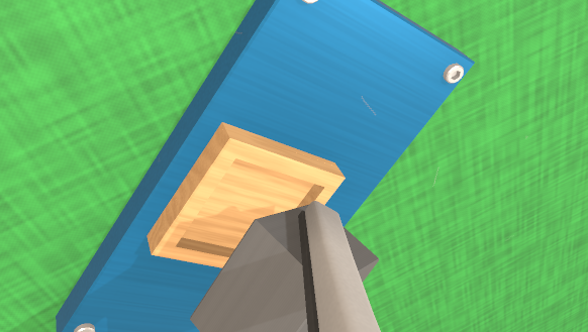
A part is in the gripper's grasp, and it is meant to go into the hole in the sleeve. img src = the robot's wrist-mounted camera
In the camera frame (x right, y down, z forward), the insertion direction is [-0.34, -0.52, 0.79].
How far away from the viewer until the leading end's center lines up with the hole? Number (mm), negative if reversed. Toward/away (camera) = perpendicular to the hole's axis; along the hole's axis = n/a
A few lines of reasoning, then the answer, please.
Leading end at (256, 256), hole at (252, 216)
Gap along the axis ≈ 15.1 mm
Pushed straight in, it lands at (237, 212)
Its miss has a component of 9.7 px toward the viewer
Scale that way ≈ 2.64 px/mm
Offset = 9.7 / 2.64 = 3.7 mm
Final answer: 3.7

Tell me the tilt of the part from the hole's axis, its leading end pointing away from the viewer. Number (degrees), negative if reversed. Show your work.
If it were straight, the part would be seen about 52° from end-on
It's seen about 74° from end-on
Its rear end leans 74 - 52 = 22° away from the viewer, so its leading end points toward the viewer
Final answer: -22

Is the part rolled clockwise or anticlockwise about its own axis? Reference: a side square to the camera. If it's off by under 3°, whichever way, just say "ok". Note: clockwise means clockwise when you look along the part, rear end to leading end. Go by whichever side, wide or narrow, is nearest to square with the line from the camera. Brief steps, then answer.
Across its leading end, its midline runs from (226, 300) to (288, 209)
Square to the camera, that would run from (212, 302) to (298, 211)
So it's rolled about 31° anticlockwise
Final answer: Anticlockwise

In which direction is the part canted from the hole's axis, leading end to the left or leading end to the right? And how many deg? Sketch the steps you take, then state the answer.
Leading end at (256, 256)
10 mm back along its center line: (286, 286)
If it were straight, that would be at (270, 289)
The difference has a component of 15.6 px to the right
At about 4.5 px/mm, that's 15.6 / 4.5 = 3.5 mm
Its rear end leans asin(3.5 / 10) = 20° that way, so its leading end points to the left
Final answer: Left, 20°

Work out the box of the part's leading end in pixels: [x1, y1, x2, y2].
[188, 201, 315, 318]

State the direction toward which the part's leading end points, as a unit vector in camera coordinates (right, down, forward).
[-0.69, -0.57, 0.44]
